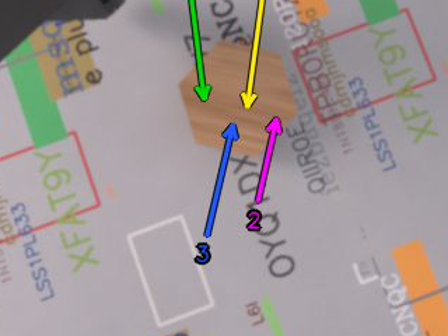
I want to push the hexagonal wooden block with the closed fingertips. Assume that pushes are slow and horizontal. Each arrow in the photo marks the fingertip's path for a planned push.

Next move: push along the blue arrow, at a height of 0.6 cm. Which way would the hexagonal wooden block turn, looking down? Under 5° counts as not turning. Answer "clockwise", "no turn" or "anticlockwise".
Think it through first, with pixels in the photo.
The push goes from [207, 235] to [232, 125].
In the photo, it goes mostly up.
The center of mass is at [238, 99].
The push's line passes through the center of mass.
Pushing up, through the center of mass, slides it with almost no turn.
Answer: no turn
